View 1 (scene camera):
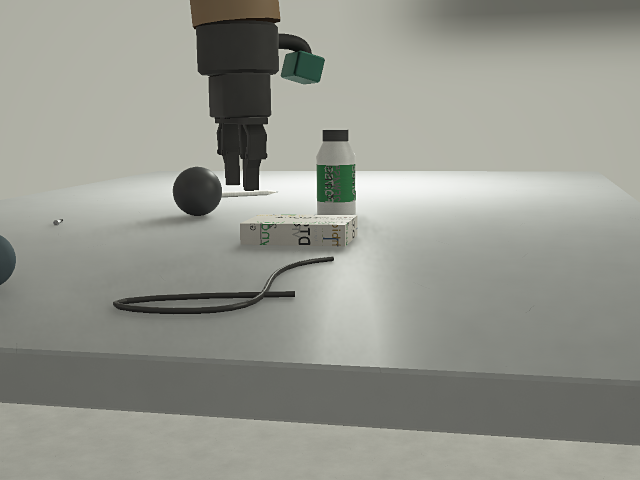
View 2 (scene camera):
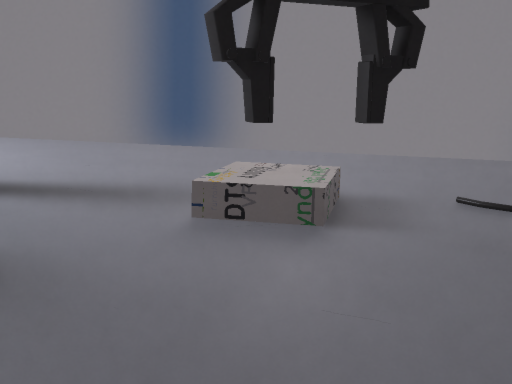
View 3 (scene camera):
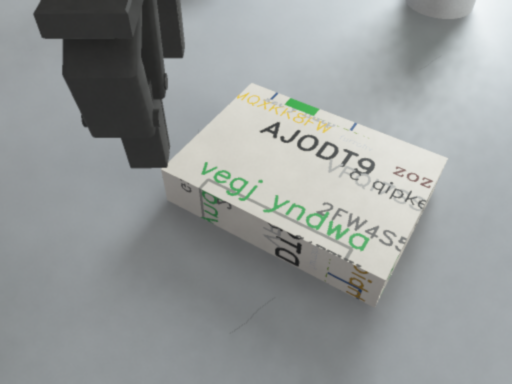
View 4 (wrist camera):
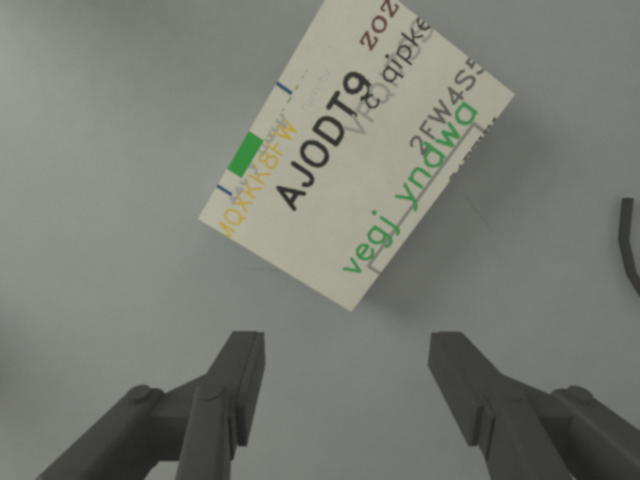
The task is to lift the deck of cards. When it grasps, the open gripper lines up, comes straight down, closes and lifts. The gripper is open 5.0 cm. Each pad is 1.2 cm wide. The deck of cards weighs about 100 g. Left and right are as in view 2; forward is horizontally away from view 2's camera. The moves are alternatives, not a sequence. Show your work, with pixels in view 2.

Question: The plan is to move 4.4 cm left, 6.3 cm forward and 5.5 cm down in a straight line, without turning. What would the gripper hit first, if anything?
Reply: Path of the gripper's tip: (315, 122) to (229, 207)
Height above the table: 5.1 cm to -0.3 cm
After 5.6 cm, a finger hits the deck of cards at (213, 176).
Answer: The deck of cards

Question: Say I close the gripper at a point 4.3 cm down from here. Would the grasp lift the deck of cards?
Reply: Open fingertips: (265, 211) and (356, 207)
Their height above the table: 0.8 cm
Way in: clear.
The fingers overlap it by 1.1 cm from their tips.
They meet a corner or a slope.
That's too steep for friction to hold.
Answer: No.
